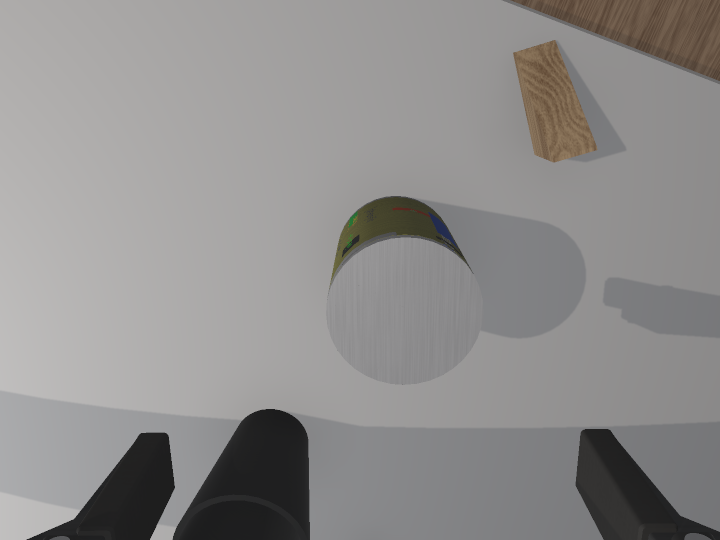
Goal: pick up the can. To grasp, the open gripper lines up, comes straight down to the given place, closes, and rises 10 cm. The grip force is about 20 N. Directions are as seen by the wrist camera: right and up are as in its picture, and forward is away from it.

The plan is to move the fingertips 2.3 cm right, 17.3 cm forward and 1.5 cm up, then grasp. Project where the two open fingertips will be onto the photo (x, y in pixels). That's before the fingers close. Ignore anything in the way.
(320, 327) and (501, 325)

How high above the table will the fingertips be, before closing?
8.7 cm

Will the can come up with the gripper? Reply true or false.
true
